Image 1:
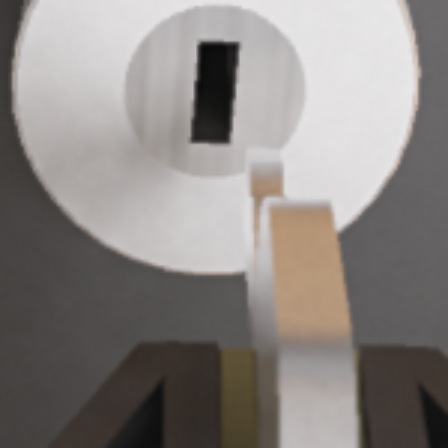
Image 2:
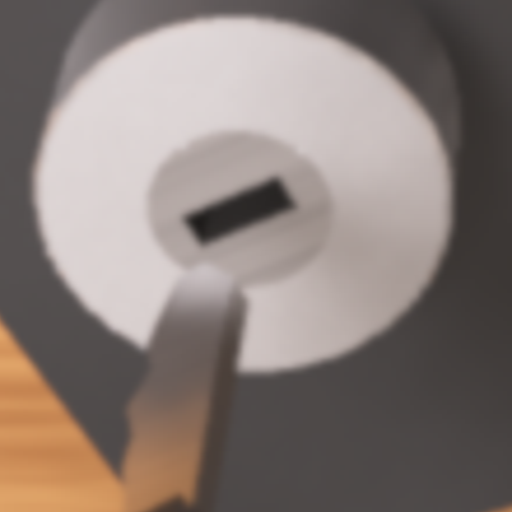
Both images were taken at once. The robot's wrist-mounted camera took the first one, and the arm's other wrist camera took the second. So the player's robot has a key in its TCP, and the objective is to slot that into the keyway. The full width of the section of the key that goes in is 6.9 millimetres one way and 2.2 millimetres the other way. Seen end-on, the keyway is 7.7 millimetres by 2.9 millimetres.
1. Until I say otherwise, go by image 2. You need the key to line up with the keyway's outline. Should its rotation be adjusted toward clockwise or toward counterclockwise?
It should be adjusted toward clockwise.
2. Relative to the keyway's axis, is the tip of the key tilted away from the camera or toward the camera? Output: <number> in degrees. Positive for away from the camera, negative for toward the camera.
0
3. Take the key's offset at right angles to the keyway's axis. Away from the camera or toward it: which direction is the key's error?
Toward the camera.
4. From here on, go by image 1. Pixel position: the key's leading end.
(261, 163)
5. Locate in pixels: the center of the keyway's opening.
(214, 92)
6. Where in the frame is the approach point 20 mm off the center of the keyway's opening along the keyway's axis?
(218, 212)
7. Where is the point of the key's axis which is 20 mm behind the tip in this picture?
(272, 302)
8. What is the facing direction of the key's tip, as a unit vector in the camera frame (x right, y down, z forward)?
[0.03, -0.57, 0.82]
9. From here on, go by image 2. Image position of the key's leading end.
(200, 281)
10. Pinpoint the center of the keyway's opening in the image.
(238, 211)
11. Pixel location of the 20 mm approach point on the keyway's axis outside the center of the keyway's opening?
(203, 403)
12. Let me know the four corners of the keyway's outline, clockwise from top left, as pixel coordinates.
(180, 216), (278, 174), (298, 207), (200, 247)
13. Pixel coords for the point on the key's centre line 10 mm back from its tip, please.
(181, 381)
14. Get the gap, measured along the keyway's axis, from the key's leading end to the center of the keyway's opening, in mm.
11.3
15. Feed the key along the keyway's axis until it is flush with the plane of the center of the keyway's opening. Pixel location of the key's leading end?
(220, 177)
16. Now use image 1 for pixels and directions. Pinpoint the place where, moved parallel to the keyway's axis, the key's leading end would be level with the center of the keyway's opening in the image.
(256, 98)
